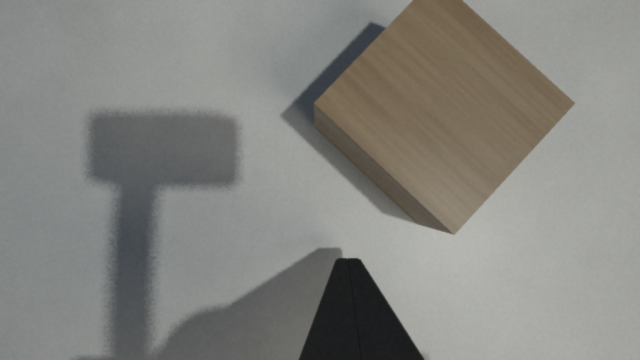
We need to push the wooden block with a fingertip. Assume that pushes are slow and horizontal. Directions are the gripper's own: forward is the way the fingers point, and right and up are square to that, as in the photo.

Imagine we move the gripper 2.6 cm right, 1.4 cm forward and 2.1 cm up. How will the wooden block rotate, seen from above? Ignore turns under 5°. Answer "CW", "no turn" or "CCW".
CCW

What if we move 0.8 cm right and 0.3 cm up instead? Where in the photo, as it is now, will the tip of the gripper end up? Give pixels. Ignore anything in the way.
[372, 255]

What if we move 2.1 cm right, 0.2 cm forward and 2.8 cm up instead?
[420, 188]
